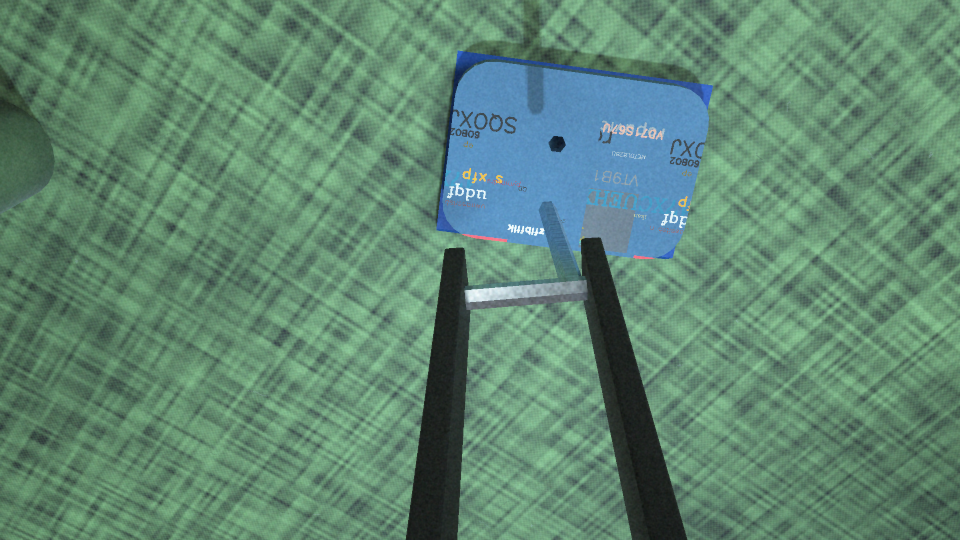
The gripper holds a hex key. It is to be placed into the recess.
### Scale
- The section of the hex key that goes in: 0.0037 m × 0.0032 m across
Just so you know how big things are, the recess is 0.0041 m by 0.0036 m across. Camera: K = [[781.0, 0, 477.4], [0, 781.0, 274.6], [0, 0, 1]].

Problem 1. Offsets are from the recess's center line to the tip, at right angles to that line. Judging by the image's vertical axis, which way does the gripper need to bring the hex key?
Up
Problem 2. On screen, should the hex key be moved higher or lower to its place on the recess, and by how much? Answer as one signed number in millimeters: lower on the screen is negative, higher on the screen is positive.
+8.6 mm
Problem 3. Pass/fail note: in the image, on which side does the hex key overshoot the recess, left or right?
Left
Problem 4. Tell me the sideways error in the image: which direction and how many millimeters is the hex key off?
Left, 3.9 mm
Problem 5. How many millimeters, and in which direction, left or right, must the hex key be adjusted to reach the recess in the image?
3.9 mm, right
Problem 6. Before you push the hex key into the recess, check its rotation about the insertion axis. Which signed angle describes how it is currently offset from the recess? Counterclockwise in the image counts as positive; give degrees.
+12.7°
